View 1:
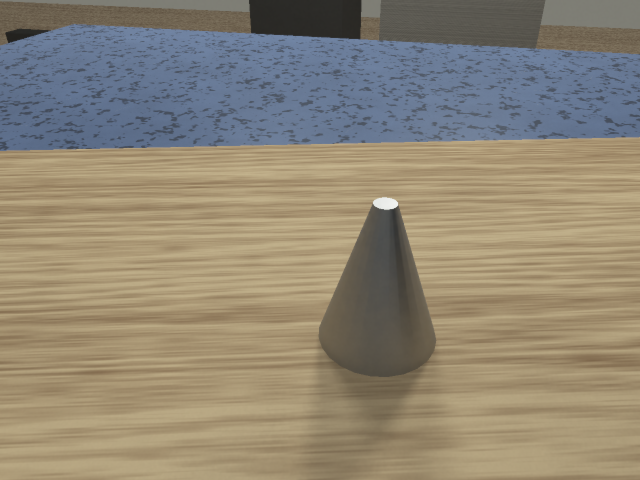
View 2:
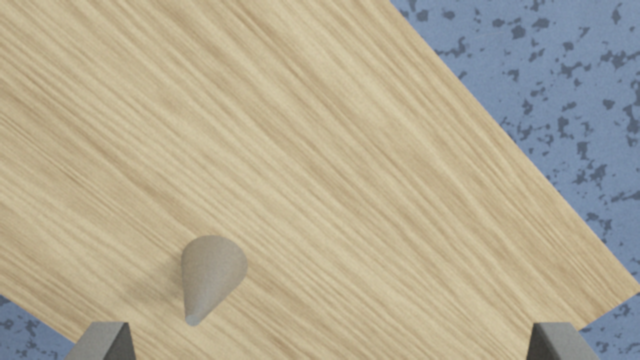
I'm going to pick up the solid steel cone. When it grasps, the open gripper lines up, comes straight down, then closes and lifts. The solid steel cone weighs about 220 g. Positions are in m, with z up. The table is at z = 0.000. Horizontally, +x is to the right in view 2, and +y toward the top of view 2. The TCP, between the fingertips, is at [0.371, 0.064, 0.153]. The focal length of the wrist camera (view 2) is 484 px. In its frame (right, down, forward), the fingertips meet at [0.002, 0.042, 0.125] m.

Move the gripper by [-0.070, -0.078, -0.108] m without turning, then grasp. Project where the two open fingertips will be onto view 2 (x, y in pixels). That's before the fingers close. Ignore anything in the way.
[99, 313] and [291, 313]

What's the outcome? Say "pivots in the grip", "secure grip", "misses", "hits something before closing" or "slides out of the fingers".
secure grip

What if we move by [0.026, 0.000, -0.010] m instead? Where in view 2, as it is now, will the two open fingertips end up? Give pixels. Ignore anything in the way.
[238, 317] and [608, 317]
